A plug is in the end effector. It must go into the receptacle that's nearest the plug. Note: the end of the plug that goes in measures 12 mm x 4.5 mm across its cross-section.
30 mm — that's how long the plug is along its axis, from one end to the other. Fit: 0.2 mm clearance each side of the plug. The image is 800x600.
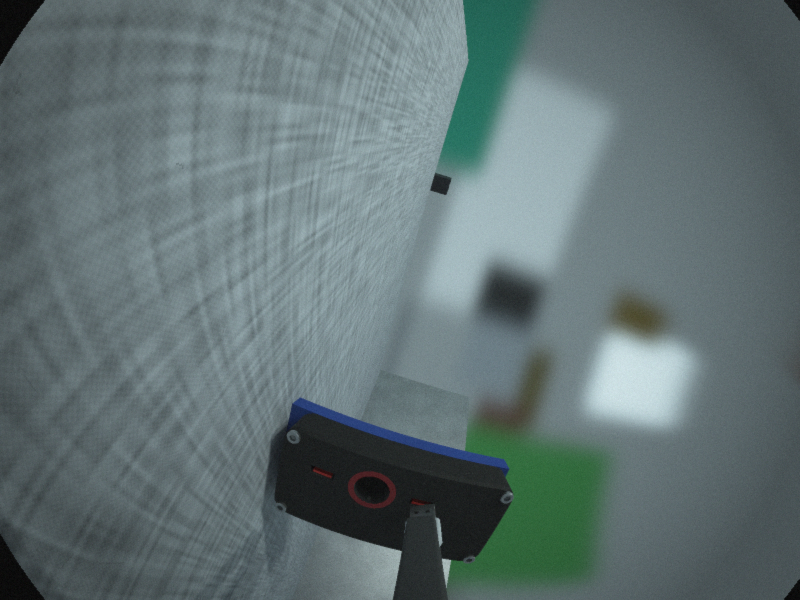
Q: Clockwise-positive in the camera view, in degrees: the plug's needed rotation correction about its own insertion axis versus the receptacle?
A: 26°
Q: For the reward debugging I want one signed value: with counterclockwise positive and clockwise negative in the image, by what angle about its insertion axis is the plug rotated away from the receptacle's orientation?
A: 26°
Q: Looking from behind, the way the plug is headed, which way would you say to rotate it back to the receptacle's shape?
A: Clockwise.
